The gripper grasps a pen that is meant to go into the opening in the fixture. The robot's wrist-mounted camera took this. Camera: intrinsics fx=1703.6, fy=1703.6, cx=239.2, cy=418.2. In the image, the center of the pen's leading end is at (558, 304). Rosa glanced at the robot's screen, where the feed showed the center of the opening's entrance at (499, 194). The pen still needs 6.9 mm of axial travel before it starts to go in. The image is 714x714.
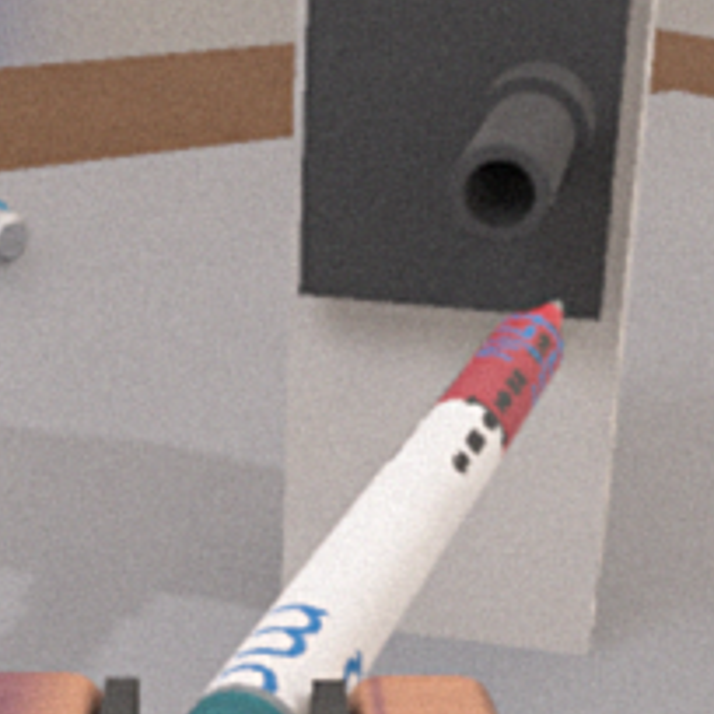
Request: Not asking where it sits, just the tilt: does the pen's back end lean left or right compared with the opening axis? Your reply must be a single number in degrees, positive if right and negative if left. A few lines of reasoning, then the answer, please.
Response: Leading end at (558, 304)
50 mm back along its center line: (451, 453)
If it were straight, that would be at (513, 460)
The difference has a component of 59.1 px left
At about 11.2 px/mm, that's 59.1 / 11.2 = 5.3 mm
Its back end leans asin(5.3 / 50) = 6° that way, so its leading end points right
=> -6

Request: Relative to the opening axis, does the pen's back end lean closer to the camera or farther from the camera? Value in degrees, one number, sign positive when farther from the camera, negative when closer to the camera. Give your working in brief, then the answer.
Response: If it were straight, the pen would be seen about 17° from end-on
It's seen about 19° from end-on
Its back end leans 19 - 17 = 2° farther from the camera, so its leading end points closer to the camera
=> 2

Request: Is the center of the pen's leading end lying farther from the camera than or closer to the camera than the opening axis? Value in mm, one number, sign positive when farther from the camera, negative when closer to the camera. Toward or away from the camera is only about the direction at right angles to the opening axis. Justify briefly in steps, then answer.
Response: Leading end at (558, 304), opening at (499, 194)
Gap along the axis ≈ 6.9 mm
Pushed straight in, it lands at (562, 288)
Its miss has a component of 67.0 px farther from the camera
Scale that way ≈ 8.19 px/mm
Offset = 67.0 / 8.19 = 8.2 mm
=> 8.2
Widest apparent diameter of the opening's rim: 72 px
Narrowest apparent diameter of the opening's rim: 70 px
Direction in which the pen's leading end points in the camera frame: [0.36, -0.33, 0.87]
